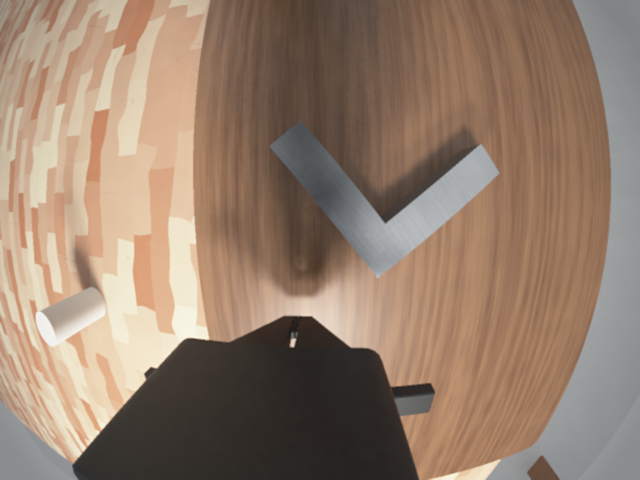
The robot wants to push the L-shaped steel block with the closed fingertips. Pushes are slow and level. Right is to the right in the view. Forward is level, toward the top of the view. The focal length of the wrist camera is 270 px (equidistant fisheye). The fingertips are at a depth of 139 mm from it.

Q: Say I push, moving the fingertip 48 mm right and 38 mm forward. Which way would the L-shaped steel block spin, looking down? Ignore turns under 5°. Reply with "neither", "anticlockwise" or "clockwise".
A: anticlockwise
